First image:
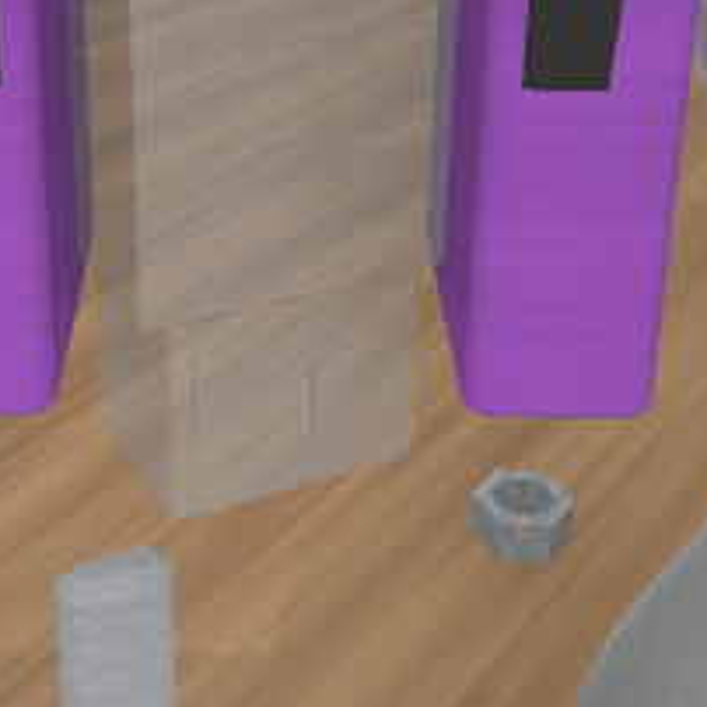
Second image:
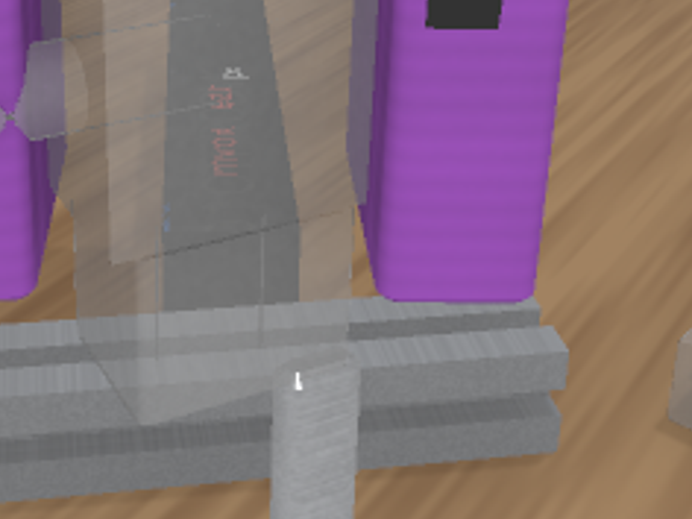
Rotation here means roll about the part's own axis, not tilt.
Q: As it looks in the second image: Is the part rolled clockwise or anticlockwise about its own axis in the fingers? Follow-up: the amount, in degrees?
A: Anticlockwise, 25.7 degrees

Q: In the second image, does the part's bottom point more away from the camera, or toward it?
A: Away

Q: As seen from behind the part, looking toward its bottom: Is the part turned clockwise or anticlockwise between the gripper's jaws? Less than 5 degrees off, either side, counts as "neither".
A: Anticlockwise

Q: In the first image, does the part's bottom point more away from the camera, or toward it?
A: Away

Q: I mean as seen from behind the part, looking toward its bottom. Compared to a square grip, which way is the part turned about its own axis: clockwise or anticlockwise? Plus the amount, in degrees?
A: Anticlockwise, 25.7 degrees

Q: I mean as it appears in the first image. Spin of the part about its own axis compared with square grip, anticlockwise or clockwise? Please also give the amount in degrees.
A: Anticlockwise, 25.7 degrees
